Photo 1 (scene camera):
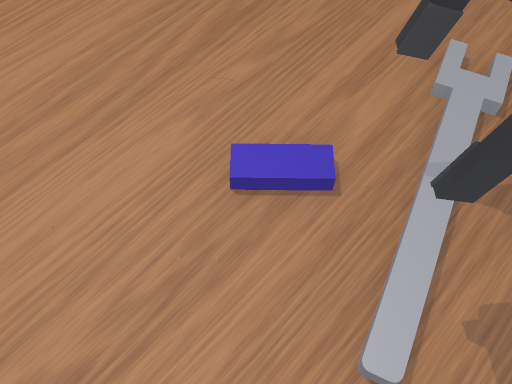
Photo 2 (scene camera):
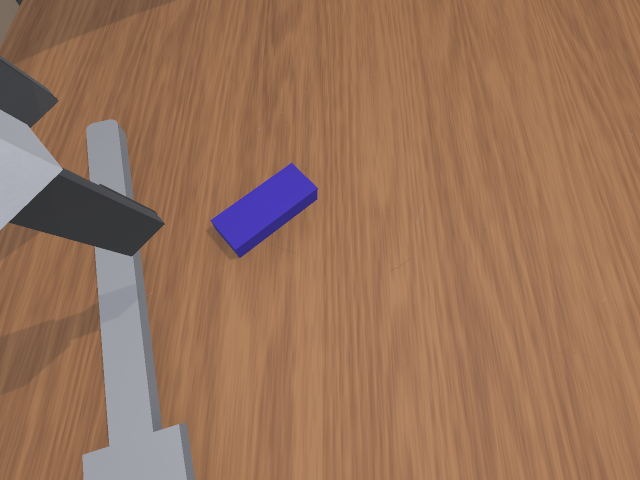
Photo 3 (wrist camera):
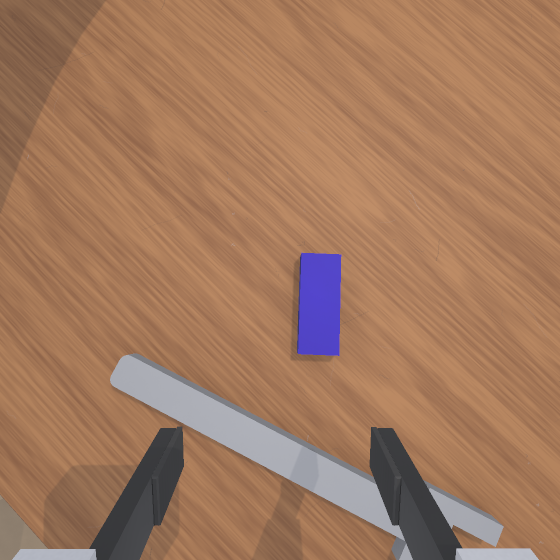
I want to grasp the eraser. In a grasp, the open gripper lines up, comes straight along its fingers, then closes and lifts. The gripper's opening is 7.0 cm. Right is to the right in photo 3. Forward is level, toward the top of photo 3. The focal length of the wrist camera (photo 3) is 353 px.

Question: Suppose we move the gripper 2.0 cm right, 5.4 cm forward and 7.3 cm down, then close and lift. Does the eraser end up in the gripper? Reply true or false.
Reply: true
